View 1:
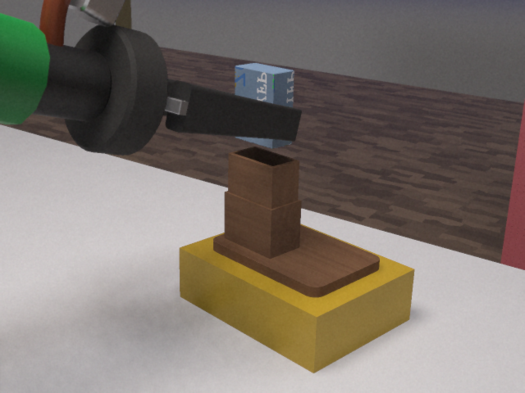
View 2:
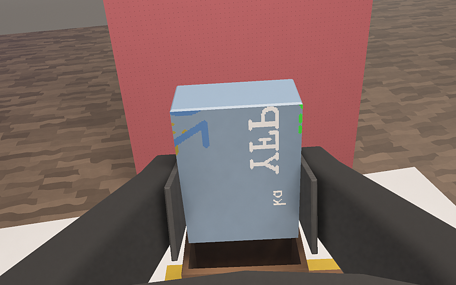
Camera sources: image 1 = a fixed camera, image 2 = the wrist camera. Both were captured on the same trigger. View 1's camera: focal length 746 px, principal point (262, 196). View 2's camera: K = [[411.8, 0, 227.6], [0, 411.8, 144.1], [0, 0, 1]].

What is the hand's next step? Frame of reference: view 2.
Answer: It's lined up and straight, so push it straight in.
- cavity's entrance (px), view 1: (263, 156)
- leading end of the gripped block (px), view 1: (263, 141)
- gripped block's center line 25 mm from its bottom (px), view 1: (263, 108)
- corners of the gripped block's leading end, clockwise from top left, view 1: (236, 137), (254, 133), (290, 144), (272, 148)
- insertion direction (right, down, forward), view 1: [-0.02, 0.94, 0.35]
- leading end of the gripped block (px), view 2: (242, 223)
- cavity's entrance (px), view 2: (243, 245)
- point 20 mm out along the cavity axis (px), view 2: (241, 206)
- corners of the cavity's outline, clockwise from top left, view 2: (192, 228), (292, 223), (301, 264), (188, 268)
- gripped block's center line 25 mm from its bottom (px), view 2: (239, 170)
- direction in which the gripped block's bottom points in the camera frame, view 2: [0.06, 0.86, 0.50]
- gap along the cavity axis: 12.3 mm
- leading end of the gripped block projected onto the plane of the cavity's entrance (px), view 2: (243, 246)
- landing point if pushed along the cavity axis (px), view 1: (262, 156)
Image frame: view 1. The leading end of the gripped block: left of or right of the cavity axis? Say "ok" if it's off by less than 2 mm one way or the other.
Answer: ok
